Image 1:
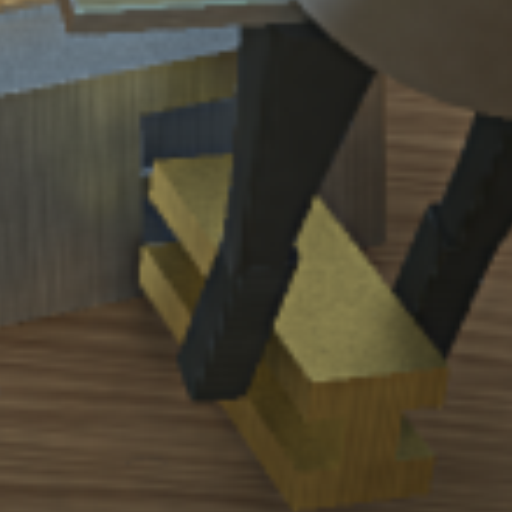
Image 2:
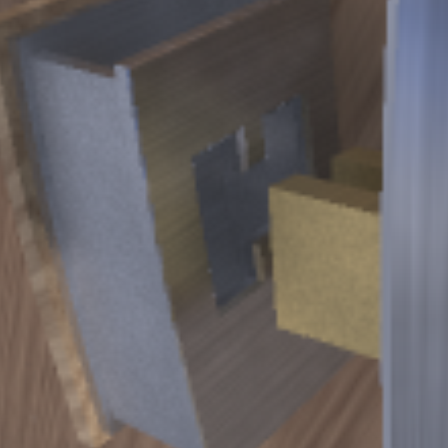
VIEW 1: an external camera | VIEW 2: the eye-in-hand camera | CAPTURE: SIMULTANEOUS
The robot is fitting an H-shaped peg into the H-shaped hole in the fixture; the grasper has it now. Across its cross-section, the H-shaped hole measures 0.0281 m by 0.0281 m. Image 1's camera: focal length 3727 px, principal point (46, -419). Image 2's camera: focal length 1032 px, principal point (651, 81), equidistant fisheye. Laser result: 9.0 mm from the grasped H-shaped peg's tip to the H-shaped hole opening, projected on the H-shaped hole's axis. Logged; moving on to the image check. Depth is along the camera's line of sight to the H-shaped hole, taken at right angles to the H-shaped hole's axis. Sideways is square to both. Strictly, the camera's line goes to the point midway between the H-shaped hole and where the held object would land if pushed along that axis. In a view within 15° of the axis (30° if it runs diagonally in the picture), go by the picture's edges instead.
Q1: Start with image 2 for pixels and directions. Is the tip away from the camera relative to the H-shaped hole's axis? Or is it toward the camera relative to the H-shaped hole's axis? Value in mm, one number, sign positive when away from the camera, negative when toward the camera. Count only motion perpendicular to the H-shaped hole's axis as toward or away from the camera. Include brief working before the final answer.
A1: Image 2: tip at (317, 233), H-shaped hole at (262, 202)
Image 1: tip at (209, 215), H-shaped hole at (218, 171)
Let g be the gap along the axis, d the offset away from image 2's camera, and s the offset downward in image 2
s ≈ 2.5 mm
In image 2 it looks 10.4 mm out along the axis: 0.79 g + 0.61 d - 0.01 s = 10.4
In image 1 it looks -5.9 mm across the axis (right is positive): -0.91 d - 0.41 s = -5.9
Solving: g = 9.1 mm, d = 5.4 mm
Final answer: +5.4
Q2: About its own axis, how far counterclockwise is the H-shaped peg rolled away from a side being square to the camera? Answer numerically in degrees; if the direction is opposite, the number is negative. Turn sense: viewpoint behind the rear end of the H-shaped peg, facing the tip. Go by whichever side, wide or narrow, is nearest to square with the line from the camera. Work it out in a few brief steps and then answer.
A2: Across its tip, its midline runs from (314, 165) to (320, 298)
Square to the camera, that would run from (335, 164) to (300, 304)
So it's rolled about 28° counterclockwise
Final answer: +28
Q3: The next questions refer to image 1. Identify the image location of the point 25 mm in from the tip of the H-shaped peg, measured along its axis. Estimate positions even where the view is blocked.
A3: (262, 288)
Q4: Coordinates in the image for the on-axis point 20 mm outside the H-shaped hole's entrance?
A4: (258, 226)
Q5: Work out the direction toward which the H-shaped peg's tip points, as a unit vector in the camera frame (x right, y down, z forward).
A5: [-0.33, -0.36, 0.87]
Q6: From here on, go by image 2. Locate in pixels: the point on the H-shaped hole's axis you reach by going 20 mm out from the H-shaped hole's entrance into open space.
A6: (357, 229)
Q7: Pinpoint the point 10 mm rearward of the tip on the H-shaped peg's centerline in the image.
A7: (365, 246)
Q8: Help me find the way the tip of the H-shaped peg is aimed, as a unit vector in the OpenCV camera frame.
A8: [-0.94, -0.15, 0.30]
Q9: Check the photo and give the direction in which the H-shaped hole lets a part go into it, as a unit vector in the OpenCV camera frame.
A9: [-0.94, -0.17, 0.31]
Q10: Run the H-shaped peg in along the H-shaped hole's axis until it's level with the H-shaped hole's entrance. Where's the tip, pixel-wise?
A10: (276, 221)
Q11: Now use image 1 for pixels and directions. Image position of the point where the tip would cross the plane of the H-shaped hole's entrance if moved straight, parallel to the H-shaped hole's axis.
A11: (192, 190)
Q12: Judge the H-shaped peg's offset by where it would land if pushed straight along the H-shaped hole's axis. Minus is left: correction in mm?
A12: 5.9 mm
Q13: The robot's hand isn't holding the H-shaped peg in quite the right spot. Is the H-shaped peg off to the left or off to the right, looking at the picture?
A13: It's off to the left.
